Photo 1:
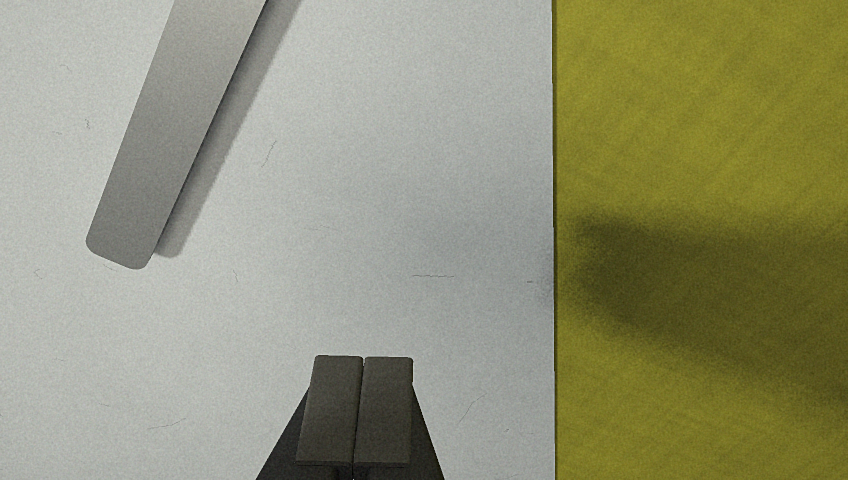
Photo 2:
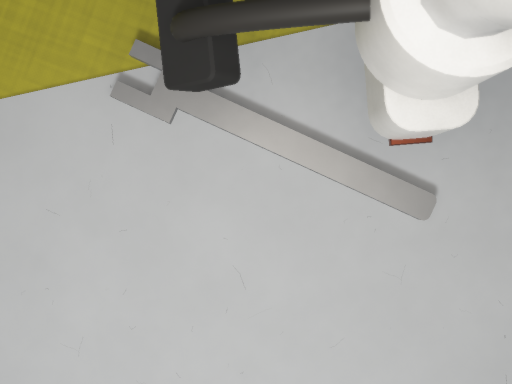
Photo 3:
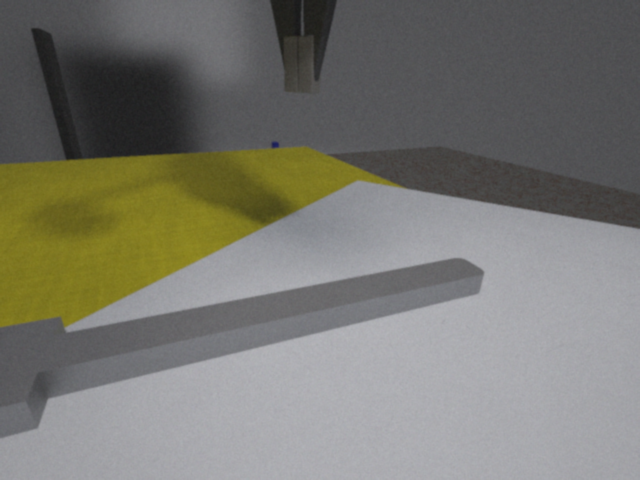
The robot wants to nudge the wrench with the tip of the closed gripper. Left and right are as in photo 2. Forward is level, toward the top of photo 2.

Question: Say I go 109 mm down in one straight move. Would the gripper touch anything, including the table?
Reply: Yes
